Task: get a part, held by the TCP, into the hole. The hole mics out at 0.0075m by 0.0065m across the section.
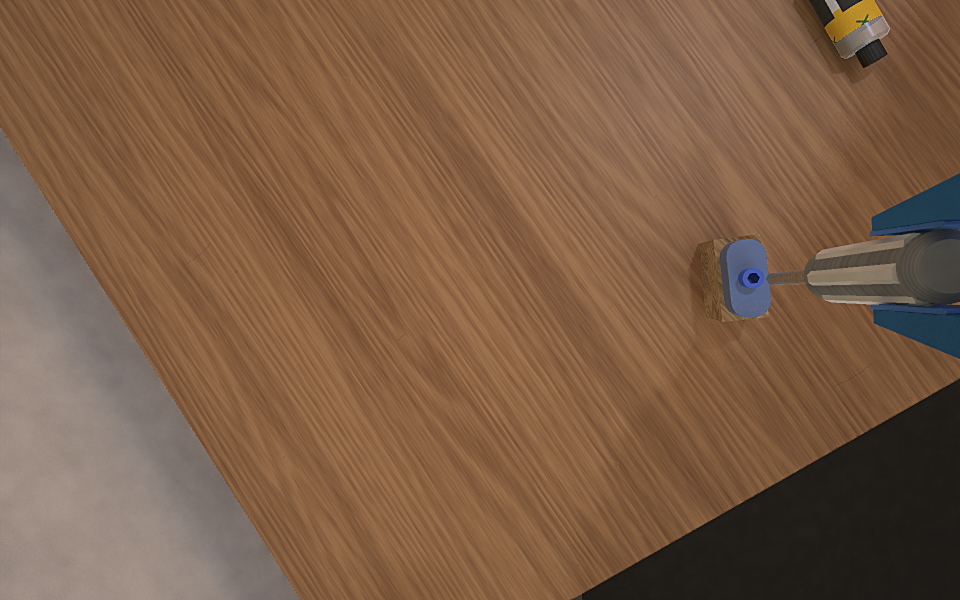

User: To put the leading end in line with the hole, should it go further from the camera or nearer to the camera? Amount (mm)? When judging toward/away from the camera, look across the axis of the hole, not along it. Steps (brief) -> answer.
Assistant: Leading end at (772, 278), hole at (753, 278)
Gap along the axis ≈ 40.7 mm
Pushed straight in, it lands at (747, 278)
Its miss has a component of 5.6 px nearer to the camera
Scale that way ≈ 1.71 px/mm
Offset = 5.6 / 1.71 = 3.3 mm
Answer: Further, 3.3 mm
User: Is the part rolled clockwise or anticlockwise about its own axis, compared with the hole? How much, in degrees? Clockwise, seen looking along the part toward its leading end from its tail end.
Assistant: Clockwise, 5°
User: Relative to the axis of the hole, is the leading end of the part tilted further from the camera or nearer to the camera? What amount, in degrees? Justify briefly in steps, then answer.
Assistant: If it were straight, the part would be seen about 19° from end-on
It's seen about 16° from end-on
Its tail end leans 19 - 16 = 3° nearer to the camera, so its leading end points further from the camera
Answer: Further, 3°
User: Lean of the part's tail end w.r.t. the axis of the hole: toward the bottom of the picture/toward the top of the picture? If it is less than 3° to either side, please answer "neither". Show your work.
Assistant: Leading end at (772, 278)
50 mm back along its center line: (806, 276)
If it were straight, that would be at (813, 279)
The difference has a component of 2.6 px toward the top of the picture
At about 2.18 px/mm, that's 2.6 / 2.18 = 1.2 mm
Its tail end leans asin(1.2 / 50) = 1° that way, so its leading end points toward the bottom of the picture
Answer: neither
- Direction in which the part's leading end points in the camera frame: [0.23, -0.02, 0.97]
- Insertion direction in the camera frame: [0.17, -0.04, 0.98]
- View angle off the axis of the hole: 18°
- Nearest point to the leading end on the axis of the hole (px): (778, 278)
